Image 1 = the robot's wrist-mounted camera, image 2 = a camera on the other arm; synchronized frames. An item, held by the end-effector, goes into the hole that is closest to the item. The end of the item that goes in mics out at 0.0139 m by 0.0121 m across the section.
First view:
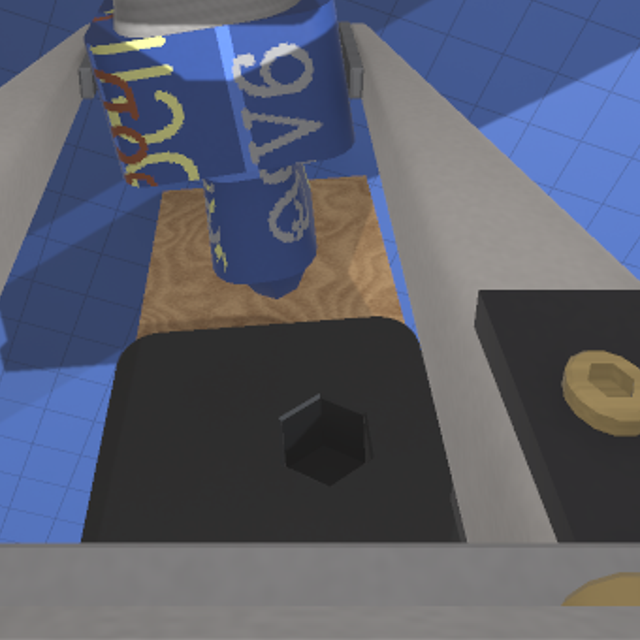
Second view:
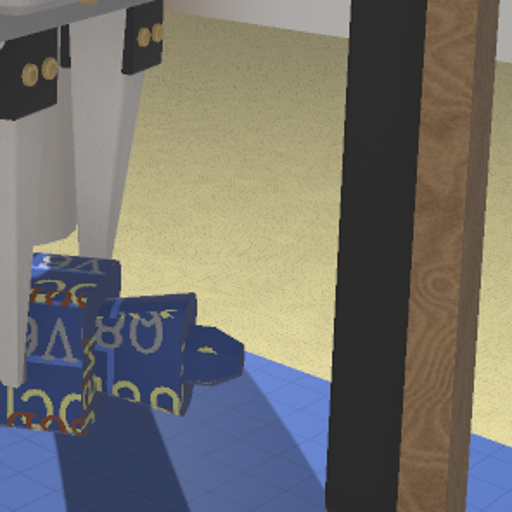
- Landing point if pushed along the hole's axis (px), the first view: (287, 399)
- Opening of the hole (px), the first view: (324, 437)
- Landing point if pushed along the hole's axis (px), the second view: (356, 376)

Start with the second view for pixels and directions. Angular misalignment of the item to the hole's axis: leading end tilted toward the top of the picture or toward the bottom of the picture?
Up
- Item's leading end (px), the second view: (242, 359)

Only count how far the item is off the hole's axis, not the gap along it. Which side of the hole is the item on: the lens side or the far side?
the lens side

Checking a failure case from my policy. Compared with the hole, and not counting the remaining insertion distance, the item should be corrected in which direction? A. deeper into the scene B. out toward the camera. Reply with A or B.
A
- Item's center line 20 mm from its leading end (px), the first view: (255, 180)
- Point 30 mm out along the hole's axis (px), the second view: (232, 314)

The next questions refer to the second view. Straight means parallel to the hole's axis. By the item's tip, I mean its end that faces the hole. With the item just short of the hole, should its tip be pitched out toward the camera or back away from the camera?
Out toward the camera

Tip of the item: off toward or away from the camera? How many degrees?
Away, 5°
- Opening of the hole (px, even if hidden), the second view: (363, 332)
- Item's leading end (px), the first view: (277, 282)
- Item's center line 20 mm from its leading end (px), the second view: (154, 350)

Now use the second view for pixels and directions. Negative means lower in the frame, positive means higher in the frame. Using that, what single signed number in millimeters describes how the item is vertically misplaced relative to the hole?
-9.5 mm
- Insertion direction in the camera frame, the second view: [0.96, 0.07, -0.26]
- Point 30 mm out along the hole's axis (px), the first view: (315, 294)

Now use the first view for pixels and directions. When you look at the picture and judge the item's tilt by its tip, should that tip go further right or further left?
The tip should go further left.

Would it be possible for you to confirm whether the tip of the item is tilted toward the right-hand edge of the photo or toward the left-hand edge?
It is tilted toward the right-hand edge.
